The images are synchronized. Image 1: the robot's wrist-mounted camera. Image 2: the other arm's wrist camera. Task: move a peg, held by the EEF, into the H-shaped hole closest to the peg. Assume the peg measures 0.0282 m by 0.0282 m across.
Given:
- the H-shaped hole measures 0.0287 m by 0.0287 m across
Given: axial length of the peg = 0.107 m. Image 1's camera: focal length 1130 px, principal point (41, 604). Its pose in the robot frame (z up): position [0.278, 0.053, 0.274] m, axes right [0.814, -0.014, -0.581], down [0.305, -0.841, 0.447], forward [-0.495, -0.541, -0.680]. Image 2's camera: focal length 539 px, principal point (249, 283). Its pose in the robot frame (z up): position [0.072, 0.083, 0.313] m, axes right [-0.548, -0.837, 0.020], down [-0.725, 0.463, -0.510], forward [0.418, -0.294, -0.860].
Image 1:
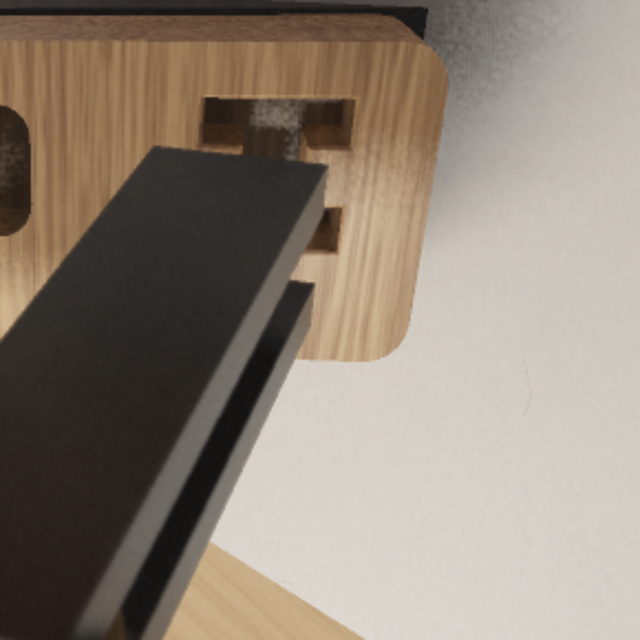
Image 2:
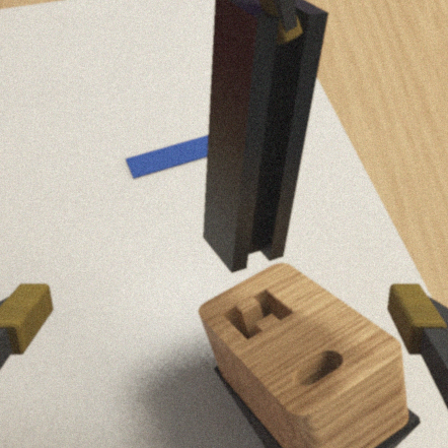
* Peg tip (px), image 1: (234, 238)
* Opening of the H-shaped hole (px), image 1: (272, 177)
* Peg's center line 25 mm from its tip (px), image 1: (187, 316)
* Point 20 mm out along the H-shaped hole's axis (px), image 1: (275, 201)
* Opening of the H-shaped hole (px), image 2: (256, 312)
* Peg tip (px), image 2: (242, 247)
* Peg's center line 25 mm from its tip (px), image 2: (247, 203)
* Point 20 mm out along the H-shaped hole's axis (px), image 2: (247, 283)
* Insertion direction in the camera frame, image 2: [0.23, 0.79, 0.57]
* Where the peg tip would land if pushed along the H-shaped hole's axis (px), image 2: (263, 318)
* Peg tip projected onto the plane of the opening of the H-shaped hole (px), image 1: (235, 177)

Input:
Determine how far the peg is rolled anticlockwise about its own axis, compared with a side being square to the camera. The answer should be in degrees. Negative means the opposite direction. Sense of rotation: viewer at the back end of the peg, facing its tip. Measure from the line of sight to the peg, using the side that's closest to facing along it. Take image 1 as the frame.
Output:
26

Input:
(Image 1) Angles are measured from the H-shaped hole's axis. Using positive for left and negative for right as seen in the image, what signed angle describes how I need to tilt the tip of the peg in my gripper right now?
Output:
15°

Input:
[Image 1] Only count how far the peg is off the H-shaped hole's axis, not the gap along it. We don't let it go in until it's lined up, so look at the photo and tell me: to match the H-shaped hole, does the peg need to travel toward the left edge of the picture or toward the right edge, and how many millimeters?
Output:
Toward the right edge, 7 mm

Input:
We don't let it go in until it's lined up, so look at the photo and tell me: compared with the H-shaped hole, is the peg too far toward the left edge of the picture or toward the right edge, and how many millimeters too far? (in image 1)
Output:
Toward the left edge, 7 mm

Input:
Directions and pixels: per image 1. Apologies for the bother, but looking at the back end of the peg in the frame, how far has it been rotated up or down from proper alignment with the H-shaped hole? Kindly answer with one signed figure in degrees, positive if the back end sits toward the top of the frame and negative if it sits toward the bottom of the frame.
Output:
-13°

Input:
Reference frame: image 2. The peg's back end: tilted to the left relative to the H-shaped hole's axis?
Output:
No
